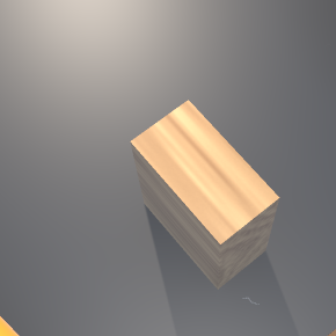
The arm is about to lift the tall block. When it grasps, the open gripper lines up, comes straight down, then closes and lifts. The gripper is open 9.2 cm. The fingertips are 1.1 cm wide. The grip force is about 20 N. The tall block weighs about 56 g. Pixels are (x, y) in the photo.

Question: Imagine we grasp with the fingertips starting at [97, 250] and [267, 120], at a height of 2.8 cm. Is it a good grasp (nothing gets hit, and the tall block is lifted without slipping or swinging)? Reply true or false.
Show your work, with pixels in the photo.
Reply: Way in: clear.
The fingers overlap it by 3.5 cm from their tips.
Width at the pads: 2.7 cm
Once gripped, the pads press on it head-on.
Weight: about 56 g
Center of mass: [204, 200], 1.2 cm horizontally from the middle of where it's gripped
The pads can hold that.
Answer: true
